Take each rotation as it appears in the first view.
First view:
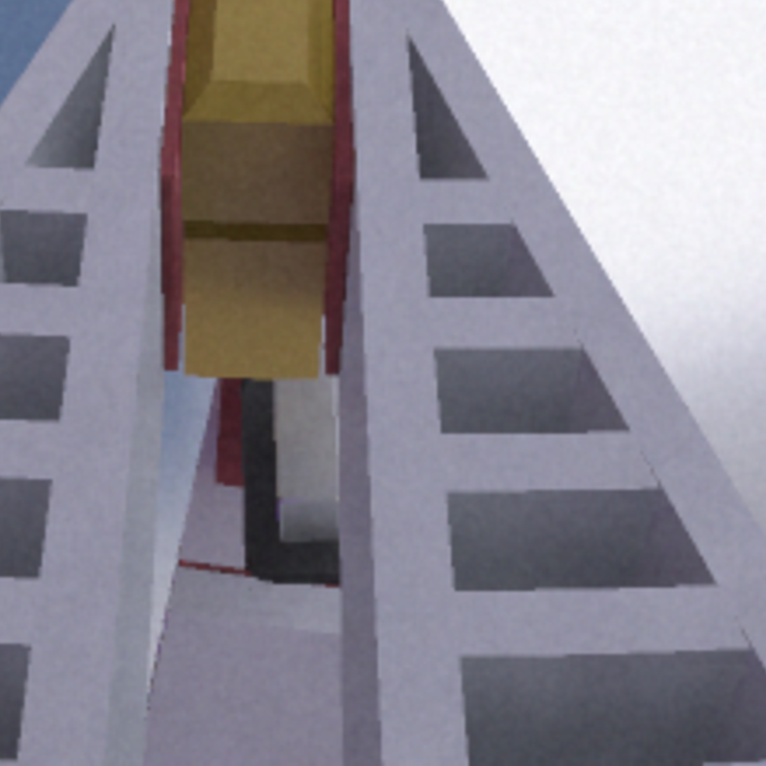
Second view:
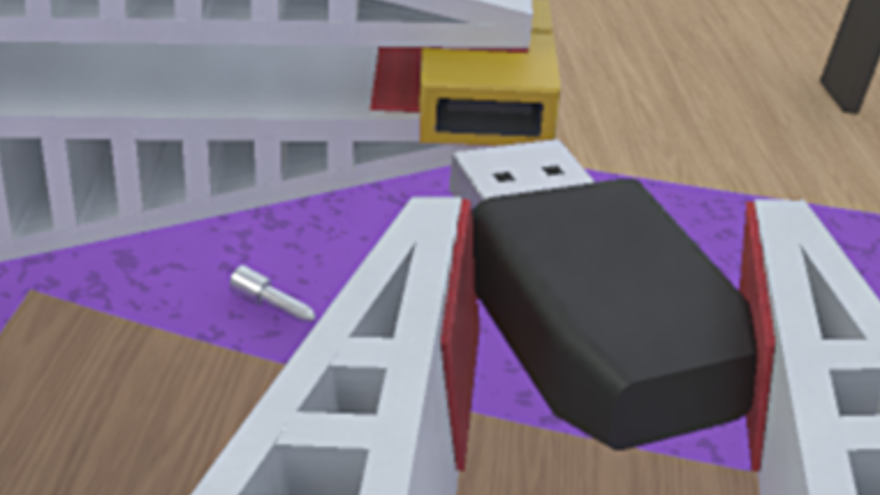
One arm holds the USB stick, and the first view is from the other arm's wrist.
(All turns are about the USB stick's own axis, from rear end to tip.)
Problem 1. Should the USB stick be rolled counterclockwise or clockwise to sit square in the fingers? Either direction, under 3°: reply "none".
clockwise

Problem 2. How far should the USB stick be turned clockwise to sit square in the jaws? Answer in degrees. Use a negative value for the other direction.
9
